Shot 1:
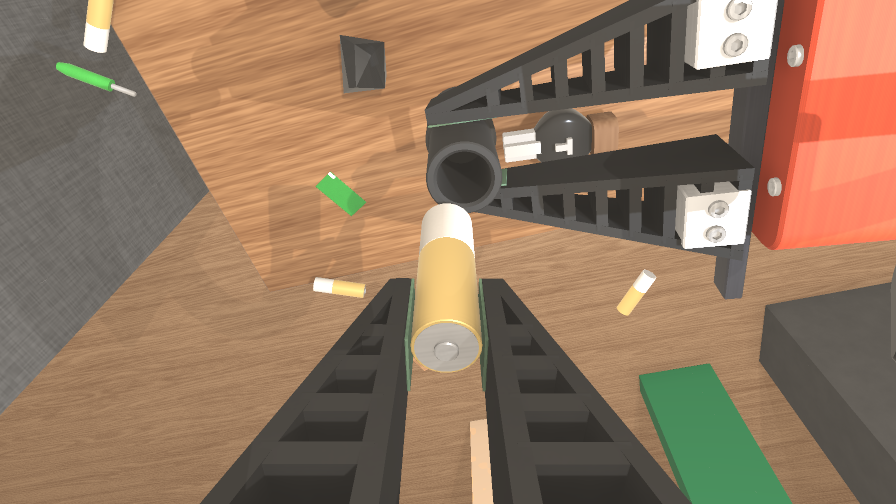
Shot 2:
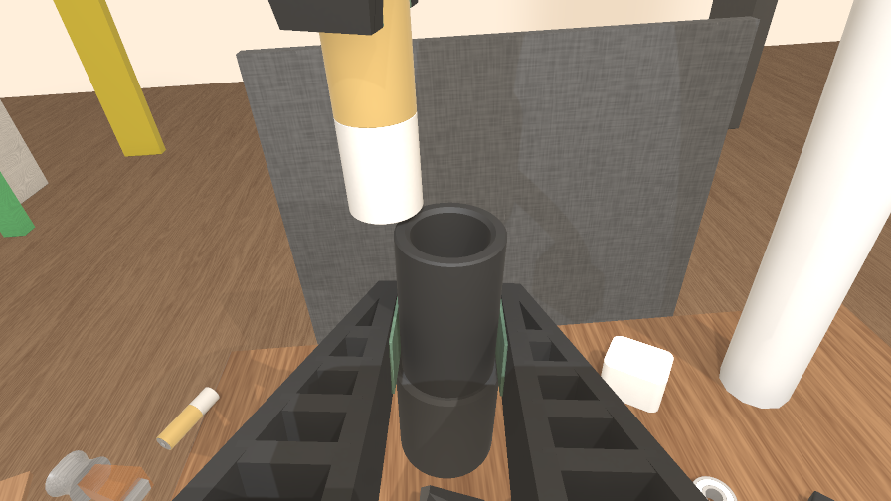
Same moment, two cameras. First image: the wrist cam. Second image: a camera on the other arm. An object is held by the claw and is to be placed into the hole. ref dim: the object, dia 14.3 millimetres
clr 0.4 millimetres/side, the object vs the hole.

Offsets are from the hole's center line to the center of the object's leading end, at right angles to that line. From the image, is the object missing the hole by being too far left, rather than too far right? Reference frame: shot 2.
Yes

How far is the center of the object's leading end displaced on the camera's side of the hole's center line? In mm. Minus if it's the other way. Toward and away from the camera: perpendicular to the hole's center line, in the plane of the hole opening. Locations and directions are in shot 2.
-8.1

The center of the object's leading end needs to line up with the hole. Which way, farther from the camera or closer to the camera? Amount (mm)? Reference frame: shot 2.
8.1 mm closer

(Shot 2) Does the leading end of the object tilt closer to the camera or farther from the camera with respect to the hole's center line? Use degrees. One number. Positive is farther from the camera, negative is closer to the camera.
-1

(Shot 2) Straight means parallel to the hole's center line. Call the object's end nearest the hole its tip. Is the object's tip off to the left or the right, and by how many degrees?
The right, 2°

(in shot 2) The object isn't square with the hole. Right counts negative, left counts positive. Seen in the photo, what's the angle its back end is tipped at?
2°
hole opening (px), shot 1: (464, 179)
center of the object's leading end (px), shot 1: (446, 225)
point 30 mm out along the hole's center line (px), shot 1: (468, 229)
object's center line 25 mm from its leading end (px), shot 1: (446, 275)
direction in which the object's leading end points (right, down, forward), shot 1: [0.00, -0.53, 0.85]
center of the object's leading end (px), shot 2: (386, 206)
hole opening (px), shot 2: (450, 230)
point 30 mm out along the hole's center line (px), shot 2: (454, 60)
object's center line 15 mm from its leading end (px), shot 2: (377, 132)
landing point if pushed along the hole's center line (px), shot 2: (386, 208)
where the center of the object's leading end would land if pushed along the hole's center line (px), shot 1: (446, 224)

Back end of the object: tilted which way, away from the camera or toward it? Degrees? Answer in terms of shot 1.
Away from the camera, 3°

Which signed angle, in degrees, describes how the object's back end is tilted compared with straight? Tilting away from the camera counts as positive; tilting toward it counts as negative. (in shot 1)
+3°

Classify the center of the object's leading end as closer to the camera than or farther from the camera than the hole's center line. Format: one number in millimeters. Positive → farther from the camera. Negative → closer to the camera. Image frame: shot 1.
13.4

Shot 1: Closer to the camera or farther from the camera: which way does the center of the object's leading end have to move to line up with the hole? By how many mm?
13.4 mm closer
